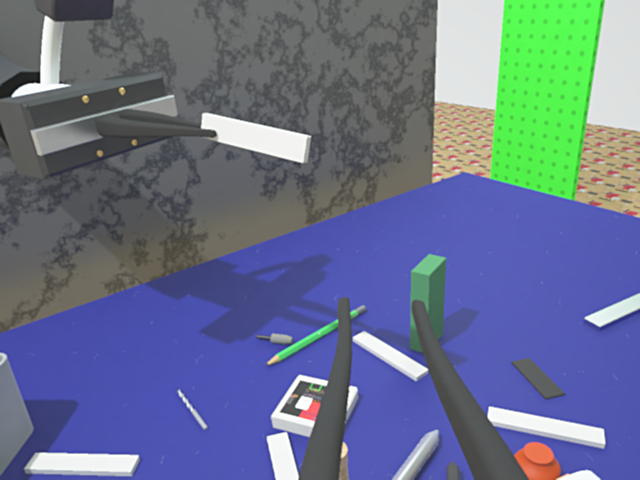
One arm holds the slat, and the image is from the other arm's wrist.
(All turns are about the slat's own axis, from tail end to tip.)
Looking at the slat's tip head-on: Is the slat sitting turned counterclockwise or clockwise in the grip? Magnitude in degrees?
clockwise, 14.9°

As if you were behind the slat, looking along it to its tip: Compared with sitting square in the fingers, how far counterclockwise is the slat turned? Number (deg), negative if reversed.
14.9

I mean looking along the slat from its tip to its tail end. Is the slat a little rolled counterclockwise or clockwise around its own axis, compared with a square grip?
clockwise

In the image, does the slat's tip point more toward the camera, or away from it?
toward

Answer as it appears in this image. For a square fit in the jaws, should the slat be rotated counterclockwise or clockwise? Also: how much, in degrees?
counterclockwise, 14.9°
